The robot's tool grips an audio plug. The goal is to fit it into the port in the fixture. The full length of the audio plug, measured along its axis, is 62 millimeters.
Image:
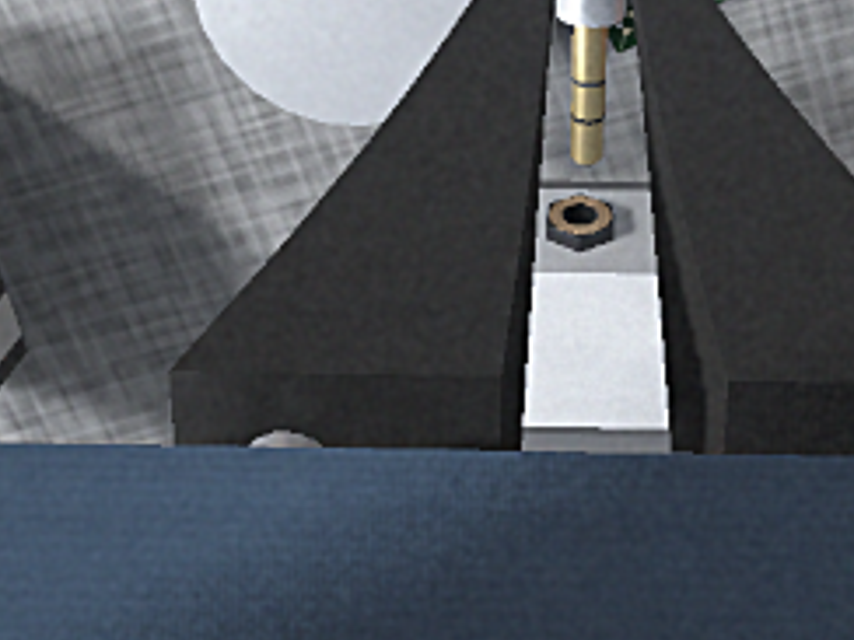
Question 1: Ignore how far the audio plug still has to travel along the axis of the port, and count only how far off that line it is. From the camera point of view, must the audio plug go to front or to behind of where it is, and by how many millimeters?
To front, 3.2 mm
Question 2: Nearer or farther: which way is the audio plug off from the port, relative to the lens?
Farther
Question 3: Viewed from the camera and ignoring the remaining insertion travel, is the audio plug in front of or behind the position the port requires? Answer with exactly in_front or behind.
behind
